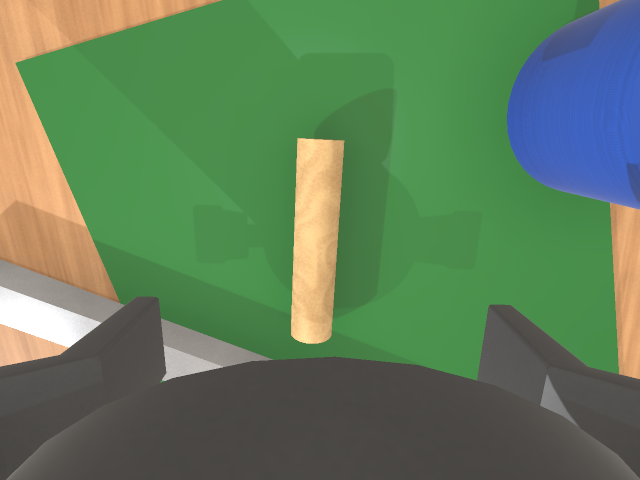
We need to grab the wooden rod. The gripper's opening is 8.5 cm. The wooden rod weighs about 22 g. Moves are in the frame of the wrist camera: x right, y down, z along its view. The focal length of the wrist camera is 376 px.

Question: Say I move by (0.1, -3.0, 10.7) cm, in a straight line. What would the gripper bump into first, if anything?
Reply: The table

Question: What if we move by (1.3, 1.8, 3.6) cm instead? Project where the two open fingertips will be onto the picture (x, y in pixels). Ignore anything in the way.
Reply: (239, 361) and (474, 367)

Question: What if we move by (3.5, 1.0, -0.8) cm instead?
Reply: (291, 387) and (638, 395)
